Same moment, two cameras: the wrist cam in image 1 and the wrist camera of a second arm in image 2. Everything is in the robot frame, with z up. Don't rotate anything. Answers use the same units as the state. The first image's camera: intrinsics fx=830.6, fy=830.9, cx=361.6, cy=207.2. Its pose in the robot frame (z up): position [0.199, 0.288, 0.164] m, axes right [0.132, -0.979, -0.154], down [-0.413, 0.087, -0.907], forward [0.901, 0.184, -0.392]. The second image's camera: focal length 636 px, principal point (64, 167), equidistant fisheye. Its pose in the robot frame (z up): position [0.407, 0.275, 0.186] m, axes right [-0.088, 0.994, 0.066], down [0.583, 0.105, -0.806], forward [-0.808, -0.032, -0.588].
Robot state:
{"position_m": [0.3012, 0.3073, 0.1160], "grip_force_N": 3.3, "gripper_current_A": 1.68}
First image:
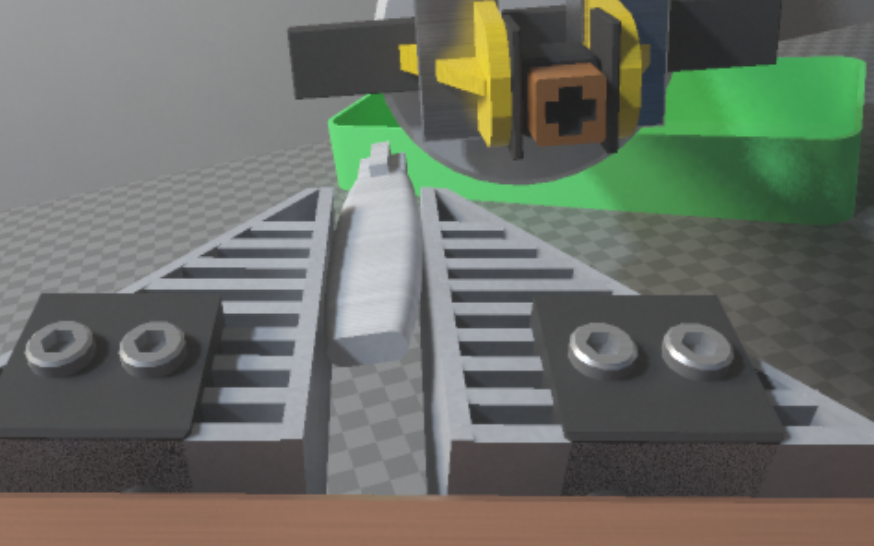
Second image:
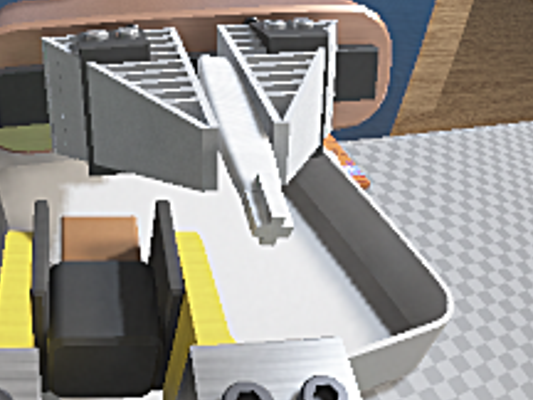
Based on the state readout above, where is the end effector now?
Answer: [0.3012, 0.3073, 0.1160]
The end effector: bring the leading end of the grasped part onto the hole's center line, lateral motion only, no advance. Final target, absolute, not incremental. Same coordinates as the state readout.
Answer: [0.3042, 0.2760, 0.1186]
